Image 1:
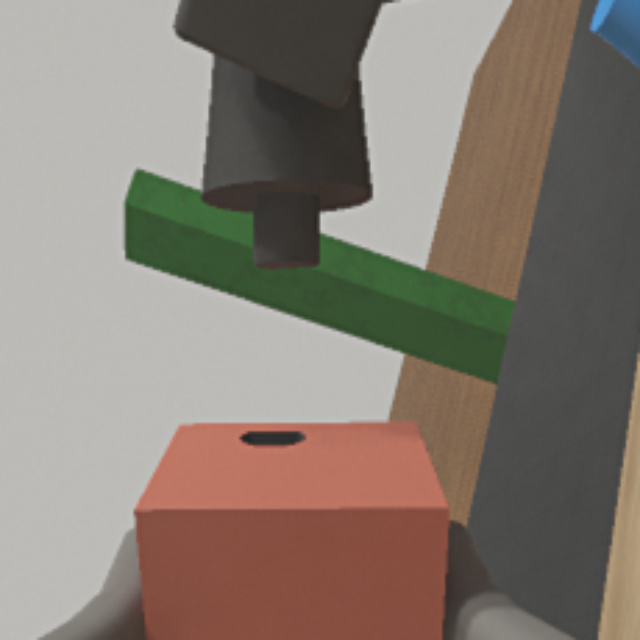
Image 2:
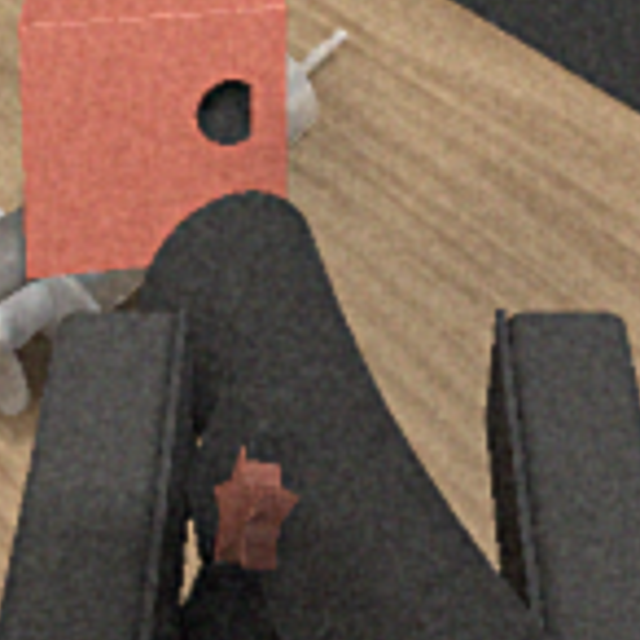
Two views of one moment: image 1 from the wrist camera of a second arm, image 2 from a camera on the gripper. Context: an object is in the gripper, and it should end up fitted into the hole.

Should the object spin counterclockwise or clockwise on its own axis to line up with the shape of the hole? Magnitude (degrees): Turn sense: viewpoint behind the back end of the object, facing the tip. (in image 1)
Counterclockwise, 26°

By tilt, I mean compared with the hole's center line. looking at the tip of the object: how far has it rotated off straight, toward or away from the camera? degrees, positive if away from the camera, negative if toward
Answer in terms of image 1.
-13°

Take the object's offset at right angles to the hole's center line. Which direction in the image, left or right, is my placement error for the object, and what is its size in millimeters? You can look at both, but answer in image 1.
Right, 2.1 mm

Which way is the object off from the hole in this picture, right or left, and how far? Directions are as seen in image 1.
Right, 2.1 mm

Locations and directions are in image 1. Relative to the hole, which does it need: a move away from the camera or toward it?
away

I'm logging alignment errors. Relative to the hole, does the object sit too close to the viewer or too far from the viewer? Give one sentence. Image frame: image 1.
It sits too close to the viewer.
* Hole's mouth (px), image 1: (272, 437)
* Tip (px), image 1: (287, 265)
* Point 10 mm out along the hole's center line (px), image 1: (270, 355)
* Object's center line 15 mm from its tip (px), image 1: (286, 116)
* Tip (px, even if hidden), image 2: (209, 242)
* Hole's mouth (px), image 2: (230, 112)
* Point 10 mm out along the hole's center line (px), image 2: (238, 159)
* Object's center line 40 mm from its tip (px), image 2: (370, 580)
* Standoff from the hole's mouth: 20.4 mm
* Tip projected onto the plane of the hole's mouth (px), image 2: (198, 134)
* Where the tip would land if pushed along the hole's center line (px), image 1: (290, 446)

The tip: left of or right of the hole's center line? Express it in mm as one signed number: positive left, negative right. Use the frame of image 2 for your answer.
4.1
